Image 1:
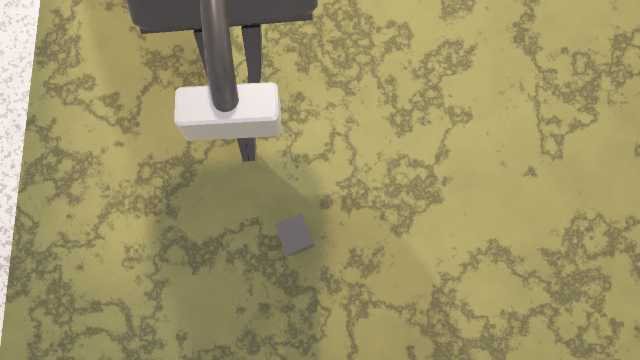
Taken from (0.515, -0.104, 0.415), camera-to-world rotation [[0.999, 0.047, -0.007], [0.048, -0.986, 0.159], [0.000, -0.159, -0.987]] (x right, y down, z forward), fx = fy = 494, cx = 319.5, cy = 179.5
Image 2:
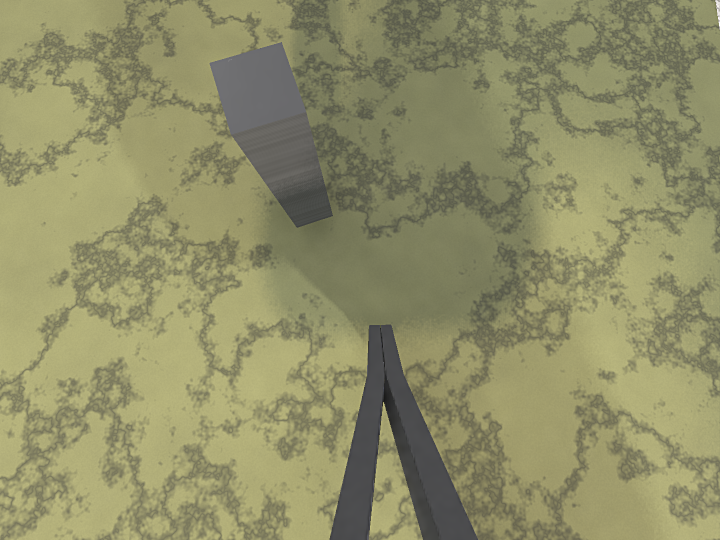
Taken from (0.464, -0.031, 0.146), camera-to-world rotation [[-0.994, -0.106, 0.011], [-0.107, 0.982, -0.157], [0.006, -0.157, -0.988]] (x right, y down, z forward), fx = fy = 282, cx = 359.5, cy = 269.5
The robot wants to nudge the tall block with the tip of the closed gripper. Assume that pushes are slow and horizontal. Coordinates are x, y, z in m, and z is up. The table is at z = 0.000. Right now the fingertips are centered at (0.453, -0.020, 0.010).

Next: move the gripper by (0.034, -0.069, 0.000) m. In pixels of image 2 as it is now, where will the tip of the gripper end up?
(326, 195)

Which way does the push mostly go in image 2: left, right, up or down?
up

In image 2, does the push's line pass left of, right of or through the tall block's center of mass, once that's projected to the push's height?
Right of it

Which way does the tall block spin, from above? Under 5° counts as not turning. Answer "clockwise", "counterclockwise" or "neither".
counterclockwise
